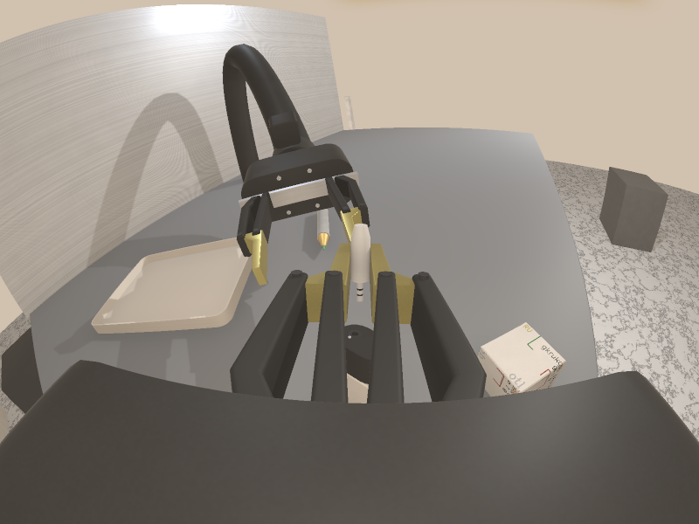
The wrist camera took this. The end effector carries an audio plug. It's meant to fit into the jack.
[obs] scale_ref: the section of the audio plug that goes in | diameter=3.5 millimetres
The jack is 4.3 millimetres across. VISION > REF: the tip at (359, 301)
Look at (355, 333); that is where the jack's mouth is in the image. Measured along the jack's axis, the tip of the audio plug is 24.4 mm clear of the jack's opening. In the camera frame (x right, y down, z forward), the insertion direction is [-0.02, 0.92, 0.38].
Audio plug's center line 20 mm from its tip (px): (360, 269)
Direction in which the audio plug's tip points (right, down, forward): [0.00, 0.93, 0.36]
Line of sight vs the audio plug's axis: 61°
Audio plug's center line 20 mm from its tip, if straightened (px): (361, 269)
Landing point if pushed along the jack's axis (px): (358, 335)
